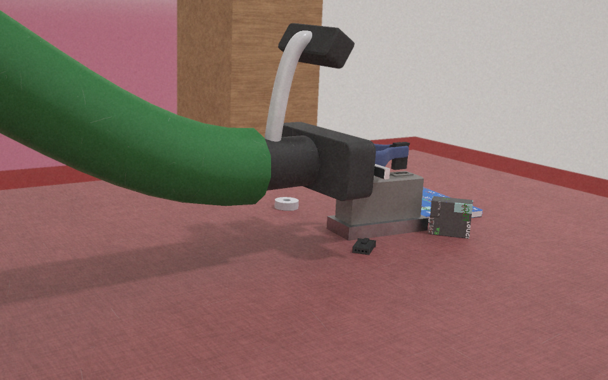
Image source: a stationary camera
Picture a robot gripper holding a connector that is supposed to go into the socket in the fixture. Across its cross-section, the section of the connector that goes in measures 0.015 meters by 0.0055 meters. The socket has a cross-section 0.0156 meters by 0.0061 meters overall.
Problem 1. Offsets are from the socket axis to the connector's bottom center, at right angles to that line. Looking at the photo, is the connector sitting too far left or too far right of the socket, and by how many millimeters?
Too far left, 2.3 mm
